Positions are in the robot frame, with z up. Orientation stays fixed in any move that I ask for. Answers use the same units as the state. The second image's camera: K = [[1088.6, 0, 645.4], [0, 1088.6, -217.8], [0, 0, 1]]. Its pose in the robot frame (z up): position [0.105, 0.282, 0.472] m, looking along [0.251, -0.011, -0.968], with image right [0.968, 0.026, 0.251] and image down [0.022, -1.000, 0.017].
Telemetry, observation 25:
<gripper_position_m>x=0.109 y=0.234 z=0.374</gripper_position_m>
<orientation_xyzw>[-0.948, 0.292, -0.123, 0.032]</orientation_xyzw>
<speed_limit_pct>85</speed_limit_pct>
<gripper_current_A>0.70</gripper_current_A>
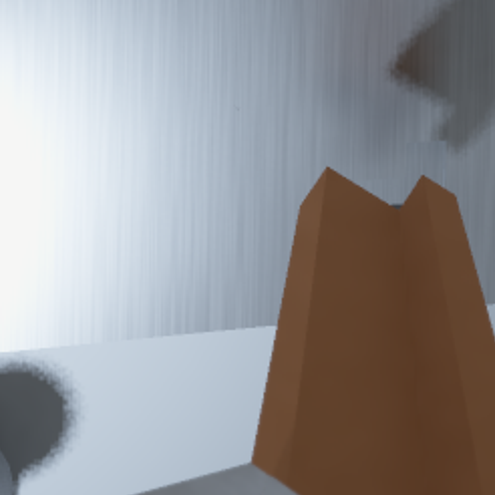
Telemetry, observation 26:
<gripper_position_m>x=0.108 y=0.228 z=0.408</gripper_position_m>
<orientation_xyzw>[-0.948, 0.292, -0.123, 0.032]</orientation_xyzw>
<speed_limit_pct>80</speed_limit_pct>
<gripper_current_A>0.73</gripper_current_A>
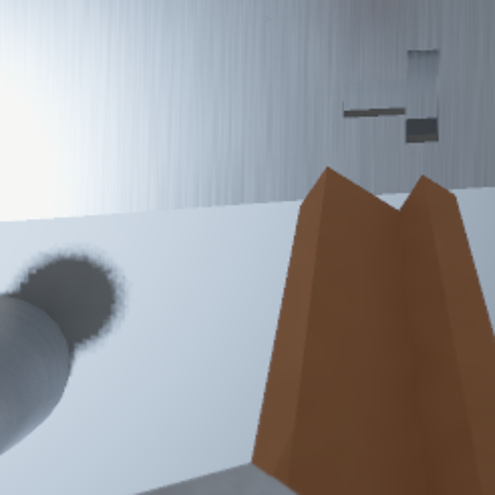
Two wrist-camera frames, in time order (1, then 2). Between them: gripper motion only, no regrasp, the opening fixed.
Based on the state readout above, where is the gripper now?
x=0.108 y=0.228 z=0.408

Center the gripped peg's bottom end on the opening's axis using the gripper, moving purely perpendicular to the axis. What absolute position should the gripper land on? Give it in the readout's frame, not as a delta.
x=0.113 y=0.226 z=0.408

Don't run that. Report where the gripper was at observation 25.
x=0.109 y=0.234 z=0.374

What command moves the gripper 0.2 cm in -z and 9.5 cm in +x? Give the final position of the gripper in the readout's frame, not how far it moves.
x=0.203 y=0.228 z=0.406
